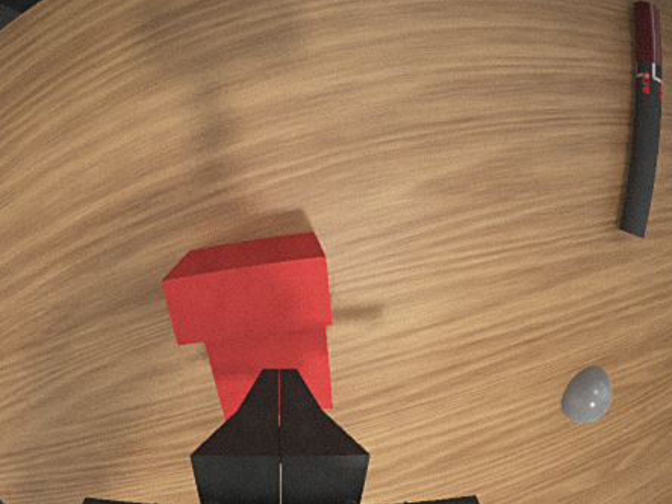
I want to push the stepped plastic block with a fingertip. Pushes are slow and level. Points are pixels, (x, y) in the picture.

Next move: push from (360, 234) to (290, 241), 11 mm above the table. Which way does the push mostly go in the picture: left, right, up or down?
left

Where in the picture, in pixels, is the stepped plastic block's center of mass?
(259, 313)

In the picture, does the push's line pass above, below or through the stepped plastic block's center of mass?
Above it

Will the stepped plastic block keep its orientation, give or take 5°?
No
